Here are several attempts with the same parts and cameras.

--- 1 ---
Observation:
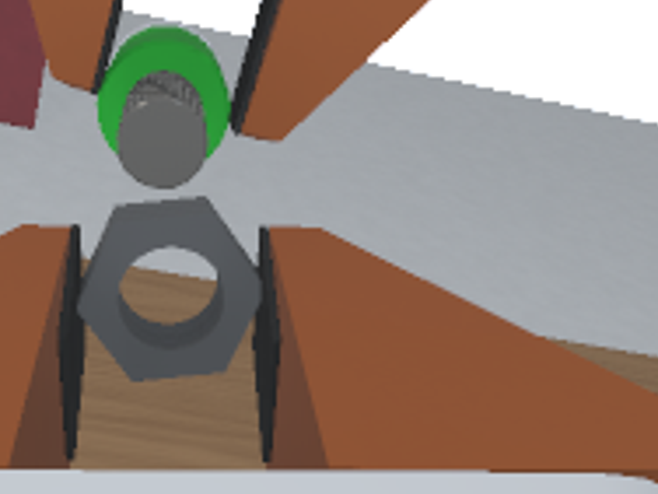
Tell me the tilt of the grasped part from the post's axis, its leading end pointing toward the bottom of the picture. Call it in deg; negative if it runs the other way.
1
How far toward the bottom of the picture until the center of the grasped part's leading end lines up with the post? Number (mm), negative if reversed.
-12.5
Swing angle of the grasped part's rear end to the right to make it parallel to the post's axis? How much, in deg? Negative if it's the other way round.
-2
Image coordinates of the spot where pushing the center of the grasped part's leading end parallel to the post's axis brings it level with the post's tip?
(168, 258)
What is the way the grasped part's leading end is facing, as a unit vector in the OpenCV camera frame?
[-0.05, -0.33, 0.94]

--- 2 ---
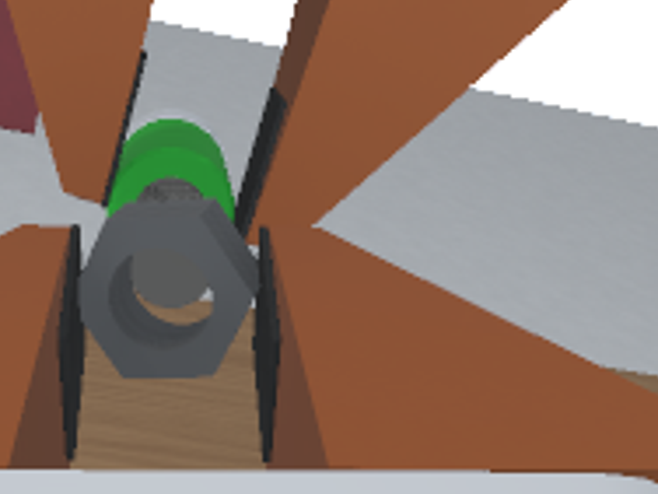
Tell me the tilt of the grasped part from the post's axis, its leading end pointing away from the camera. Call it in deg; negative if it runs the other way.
0
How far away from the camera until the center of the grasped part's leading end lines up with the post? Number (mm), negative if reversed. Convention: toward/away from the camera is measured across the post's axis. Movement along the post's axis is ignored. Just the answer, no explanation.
1.1
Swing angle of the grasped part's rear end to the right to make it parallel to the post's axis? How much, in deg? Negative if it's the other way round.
13
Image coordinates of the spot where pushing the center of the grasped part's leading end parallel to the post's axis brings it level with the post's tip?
(178, 257)
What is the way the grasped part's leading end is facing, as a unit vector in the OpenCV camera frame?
[0.21, -0.33, 0.92]

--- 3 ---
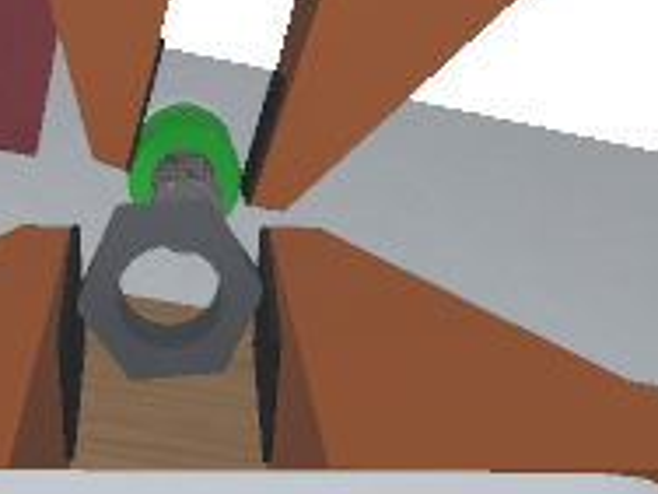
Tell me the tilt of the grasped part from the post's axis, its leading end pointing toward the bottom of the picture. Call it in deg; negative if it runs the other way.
0
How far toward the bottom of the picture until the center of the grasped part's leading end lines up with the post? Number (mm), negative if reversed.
-0.1
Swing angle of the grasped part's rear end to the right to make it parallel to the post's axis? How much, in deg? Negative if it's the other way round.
0
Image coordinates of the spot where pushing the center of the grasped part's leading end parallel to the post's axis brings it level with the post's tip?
(169, 218)
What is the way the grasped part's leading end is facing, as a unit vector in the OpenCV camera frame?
[-0.02, -0.31, 0.95]

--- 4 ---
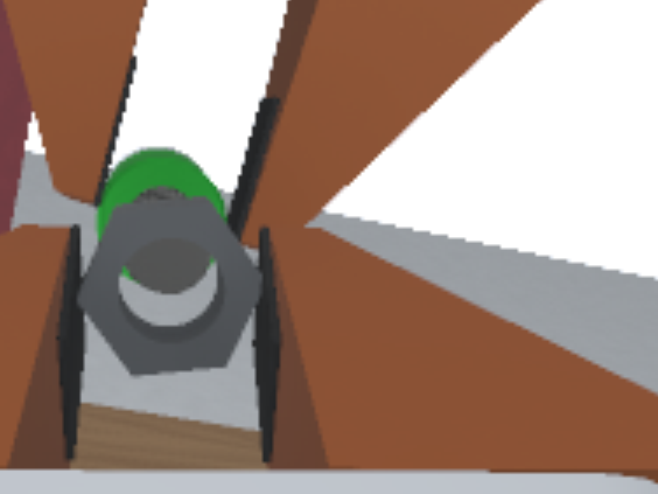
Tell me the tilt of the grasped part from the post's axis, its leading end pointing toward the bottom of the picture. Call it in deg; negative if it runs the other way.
0
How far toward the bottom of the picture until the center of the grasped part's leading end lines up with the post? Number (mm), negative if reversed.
-2.2
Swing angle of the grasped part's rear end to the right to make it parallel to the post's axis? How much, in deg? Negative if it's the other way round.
-1
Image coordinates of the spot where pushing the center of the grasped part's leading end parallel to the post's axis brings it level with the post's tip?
(166, 270)
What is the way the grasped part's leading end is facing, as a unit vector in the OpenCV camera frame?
[-0.05, -0.22, 0.97]

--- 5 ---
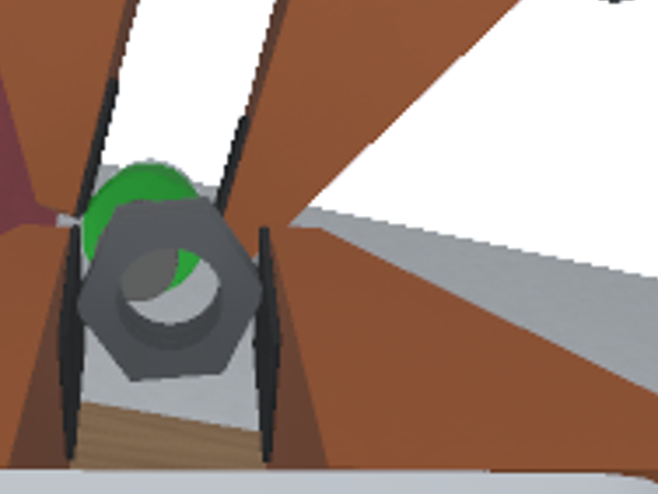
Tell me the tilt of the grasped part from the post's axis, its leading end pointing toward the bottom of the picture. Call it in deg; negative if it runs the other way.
-8
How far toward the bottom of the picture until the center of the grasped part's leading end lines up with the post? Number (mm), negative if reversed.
0.0
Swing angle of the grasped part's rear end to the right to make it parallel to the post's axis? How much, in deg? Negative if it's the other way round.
-1
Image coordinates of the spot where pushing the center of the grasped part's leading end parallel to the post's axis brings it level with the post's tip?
(170, 260)
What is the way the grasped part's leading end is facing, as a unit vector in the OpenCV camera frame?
[-0.01, -0.33, 0.94]

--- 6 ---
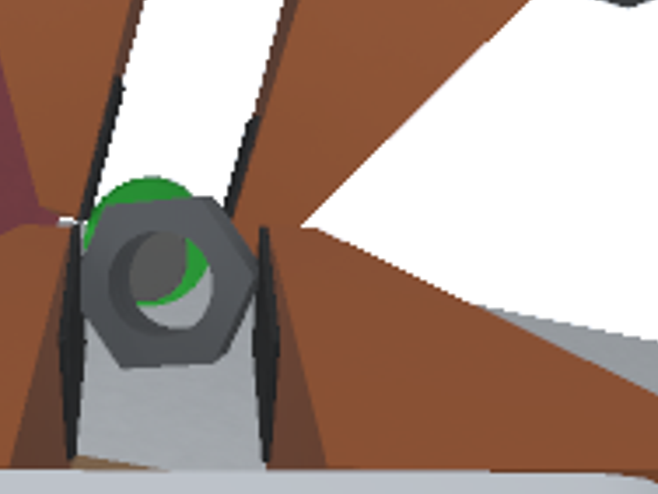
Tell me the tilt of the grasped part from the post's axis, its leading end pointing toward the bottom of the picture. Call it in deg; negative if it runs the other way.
1
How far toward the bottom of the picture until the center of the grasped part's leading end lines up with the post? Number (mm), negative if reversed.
-1.6
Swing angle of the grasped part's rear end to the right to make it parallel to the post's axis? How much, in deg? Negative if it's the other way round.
12
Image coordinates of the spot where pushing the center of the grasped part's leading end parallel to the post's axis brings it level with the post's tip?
(177, 272)
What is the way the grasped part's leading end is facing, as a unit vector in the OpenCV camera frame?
[0.20, -0.12, 0.97]

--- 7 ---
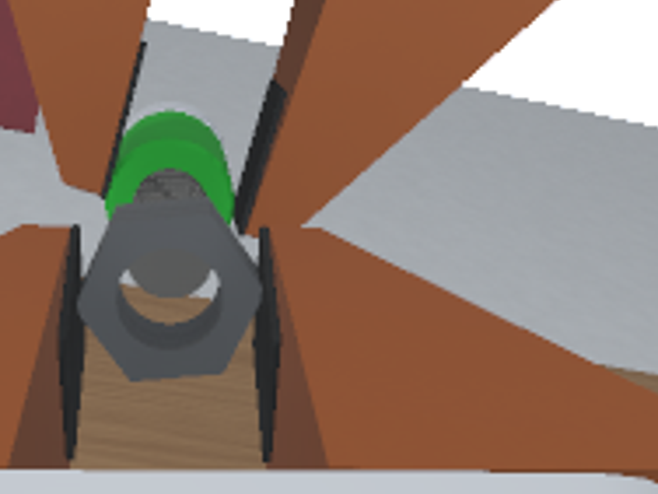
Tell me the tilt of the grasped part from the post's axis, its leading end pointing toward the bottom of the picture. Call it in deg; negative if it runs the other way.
0
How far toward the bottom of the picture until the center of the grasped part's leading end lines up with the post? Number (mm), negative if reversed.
0.0
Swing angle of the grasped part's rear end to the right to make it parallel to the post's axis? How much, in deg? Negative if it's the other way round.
0
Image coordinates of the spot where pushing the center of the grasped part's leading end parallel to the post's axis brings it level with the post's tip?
(169, 257)
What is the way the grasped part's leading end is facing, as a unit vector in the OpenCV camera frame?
[-0.01, -0.33, 0.94]
